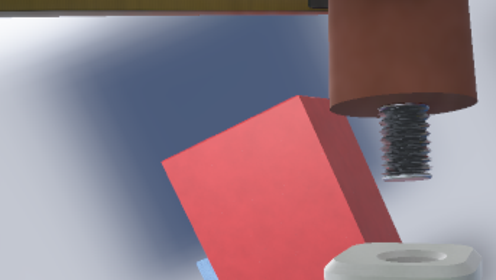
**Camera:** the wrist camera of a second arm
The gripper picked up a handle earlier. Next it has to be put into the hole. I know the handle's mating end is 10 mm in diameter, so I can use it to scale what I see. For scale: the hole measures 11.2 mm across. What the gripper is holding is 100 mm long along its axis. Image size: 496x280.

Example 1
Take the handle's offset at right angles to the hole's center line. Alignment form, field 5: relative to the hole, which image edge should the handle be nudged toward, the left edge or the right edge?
Right edge
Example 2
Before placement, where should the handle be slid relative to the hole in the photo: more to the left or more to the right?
It should be slid more to the right.
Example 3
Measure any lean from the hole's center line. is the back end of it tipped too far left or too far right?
left
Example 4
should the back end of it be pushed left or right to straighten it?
right
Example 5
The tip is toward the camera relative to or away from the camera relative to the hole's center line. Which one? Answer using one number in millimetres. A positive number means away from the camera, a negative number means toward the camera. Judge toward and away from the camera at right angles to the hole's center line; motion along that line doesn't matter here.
4
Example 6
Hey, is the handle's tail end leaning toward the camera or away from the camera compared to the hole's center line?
Away
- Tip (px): [407, 179]
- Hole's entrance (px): [411, 256]
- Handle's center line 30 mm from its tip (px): [399, 19]
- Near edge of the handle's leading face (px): [407, 178]
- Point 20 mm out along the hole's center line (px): [410, 149]
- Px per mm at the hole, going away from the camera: 0.9
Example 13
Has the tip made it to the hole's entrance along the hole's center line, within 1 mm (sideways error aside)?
No
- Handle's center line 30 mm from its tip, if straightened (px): [406, 14]
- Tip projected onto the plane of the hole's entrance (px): [408, 252]
